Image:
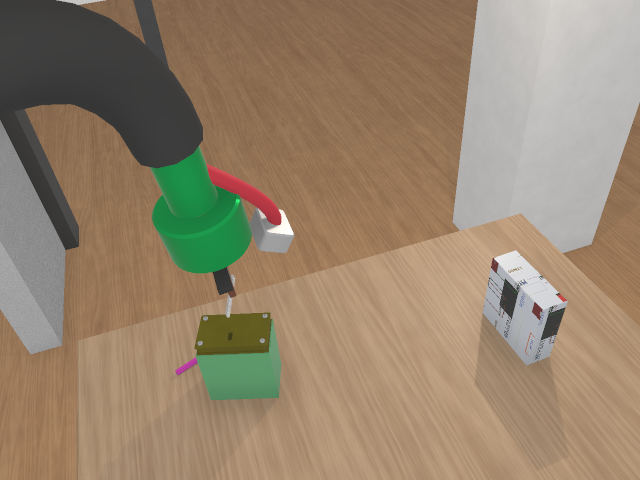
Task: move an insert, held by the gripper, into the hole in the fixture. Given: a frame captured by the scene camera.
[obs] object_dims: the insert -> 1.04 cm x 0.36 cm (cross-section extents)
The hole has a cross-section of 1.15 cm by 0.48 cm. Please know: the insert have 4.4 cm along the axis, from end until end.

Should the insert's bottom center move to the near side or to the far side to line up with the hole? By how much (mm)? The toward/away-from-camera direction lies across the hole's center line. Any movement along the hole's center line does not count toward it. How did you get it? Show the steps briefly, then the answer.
Bottom at (227, 315), hole at (229, 336)
Gap along the axis ≈ 28.6 mm
Pushed straight in, it lands at (232, 333)
Its miss has a component of 2.0 px to the far side
Scale that way ≈ 0.7 px/mm
Offset = 2.0 / 0.7 = 2.9 mm
Final answer: 2.9 mm to the near side
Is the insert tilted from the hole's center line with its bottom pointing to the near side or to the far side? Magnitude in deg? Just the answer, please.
19° to the near side
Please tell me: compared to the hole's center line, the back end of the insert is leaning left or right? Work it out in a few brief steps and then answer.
Bottom at (227, 315)
30 mm back along its center line: (231, 289)
If it were straight, that would be at (222, 295)
The difference has a component of 10.7 px right
At about 1.0 px/mm, that's 10.7 / 1.0 = 10.7 mm
Its back end leans asin(10.7 / 30) = 21° that way, so its bottom points left
Final answer: Right
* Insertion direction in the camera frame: [0.07, 0.76, 0.65]
